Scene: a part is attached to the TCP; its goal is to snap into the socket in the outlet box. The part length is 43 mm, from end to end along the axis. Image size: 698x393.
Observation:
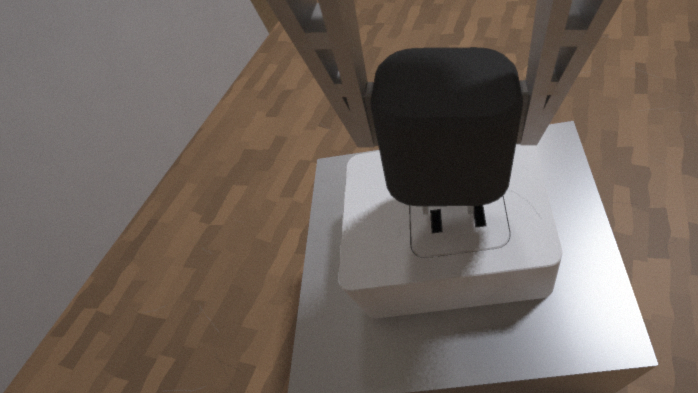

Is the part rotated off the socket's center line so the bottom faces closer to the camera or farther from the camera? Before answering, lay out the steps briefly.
Bottom at (448, 206)
30 mm back along its center line: (447, 126)
If it were straight, that would be at (431, 135)
The difference has a component of 6.3 px farther from the camera
At about 3.21 px/mm, that's 6.3 / 3.21 = 2.0 mm
Its rear end leans asin(2.0 / 30) = 4° that way, so its bottom points closer to the camera
So: Closer

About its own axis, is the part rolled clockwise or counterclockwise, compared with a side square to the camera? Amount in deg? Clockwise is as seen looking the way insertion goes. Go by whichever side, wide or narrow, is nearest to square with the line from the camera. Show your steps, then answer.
Across its bottom, its midline runs from (423, 206) to (472, 205)
Square to the camera, that would run from (423, 206) to (472, 205)
So it's rolled about 0°
So: 0°

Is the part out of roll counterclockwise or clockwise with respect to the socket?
Clockwise

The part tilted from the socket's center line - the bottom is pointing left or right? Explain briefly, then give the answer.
Bottom at (448, 206)
30 mm back along its center line: (447, 126)
If it were straight, that would be at (431, 135)
The difference has a component of 17.8 px right
At about 4.38 px/mm, that's 17.8 / 4.38 = 4.1 mm
Its rear end leans asin(4.1 / 30) = 8° that way, so its bottom points left
So: Left

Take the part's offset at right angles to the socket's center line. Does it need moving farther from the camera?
No.

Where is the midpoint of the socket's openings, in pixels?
(457, 218)

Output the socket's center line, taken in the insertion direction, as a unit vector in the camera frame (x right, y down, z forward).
[0.13, 0.53, 0.84]

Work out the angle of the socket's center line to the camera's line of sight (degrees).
31°

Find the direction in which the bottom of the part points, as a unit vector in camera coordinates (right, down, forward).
[0.01, 0.61, 0.79]

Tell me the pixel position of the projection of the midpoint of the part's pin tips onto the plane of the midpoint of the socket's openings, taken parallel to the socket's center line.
(449, 211)

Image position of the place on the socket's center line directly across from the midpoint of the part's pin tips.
(456, 212)
